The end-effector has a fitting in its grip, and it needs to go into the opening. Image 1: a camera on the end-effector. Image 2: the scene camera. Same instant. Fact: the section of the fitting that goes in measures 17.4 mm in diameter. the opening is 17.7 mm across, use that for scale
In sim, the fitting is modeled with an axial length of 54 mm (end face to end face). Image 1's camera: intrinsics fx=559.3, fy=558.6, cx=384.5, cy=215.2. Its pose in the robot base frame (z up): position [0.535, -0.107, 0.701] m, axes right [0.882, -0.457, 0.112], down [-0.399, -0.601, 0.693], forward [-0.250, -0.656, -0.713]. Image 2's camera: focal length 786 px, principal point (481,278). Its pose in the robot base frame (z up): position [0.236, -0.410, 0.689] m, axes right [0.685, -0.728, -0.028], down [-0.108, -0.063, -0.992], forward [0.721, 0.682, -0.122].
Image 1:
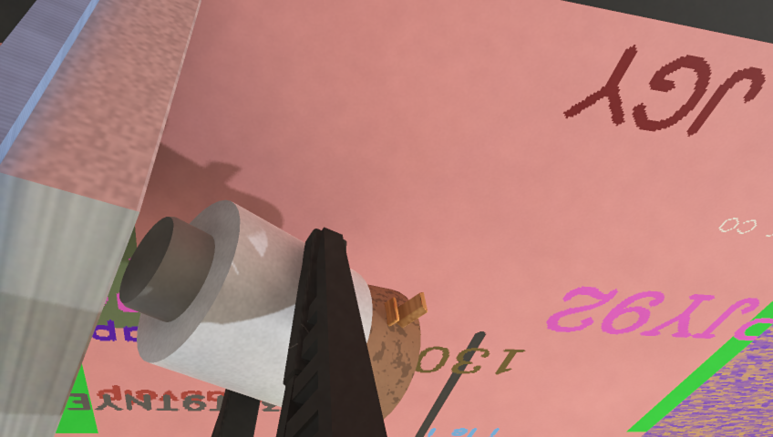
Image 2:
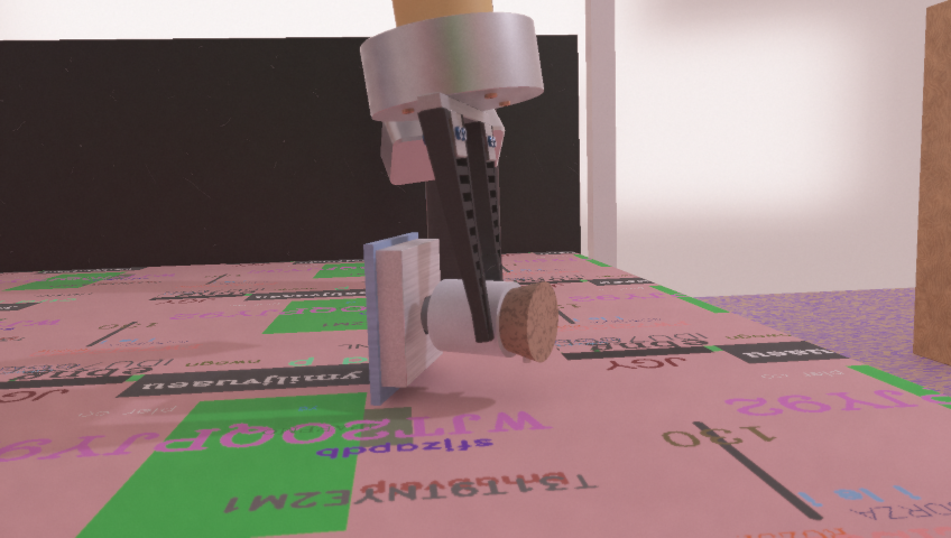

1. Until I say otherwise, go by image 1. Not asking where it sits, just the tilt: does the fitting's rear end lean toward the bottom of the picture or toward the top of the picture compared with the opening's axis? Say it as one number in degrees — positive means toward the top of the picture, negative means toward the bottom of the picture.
-11

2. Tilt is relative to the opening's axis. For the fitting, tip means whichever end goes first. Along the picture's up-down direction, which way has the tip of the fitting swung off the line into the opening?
Upward

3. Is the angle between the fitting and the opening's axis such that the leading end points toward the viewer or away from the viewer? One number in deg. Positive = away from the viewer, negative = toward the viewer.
-12

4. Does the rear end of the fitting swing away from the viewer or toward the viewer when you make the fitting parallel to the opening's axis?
Toward

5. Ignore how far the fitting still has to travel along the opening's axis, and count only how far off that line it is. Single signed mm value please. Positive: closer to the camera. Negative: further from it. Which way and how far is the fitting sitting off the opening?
-8
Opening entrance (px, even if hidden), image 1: (137,184)
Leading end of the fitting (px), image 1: (145,258)
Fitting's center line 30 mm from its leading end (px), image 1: (281,319)
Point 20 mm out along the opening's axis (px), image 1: (256,220)
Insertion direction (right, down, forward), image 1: [-0.86, -0.29, -0.42]
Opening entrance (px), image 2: (426,315)
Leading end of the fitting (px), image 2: (430,313)
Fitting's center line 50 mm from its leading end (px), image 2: (534,321)
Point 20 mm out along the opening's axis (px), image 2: (469,315)
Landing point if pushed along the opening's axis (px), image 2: (418,313)
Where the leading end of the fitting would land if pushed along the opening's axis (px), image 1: (114,250)

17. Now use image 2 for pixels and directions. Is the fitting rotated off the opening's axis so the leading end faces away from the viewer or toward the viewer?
Away

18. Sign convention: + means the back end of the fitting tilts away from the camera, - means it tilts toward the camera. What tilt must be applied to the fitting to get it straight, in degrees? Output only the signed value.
+16

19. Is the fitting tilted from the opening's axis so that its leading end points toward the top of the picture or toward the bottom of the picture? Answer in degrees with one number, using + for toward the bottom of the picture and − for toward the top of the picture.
-3

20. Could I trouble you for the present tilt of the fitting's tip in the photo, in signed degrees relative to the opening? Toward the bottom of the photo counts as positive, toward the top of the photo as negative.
-3°
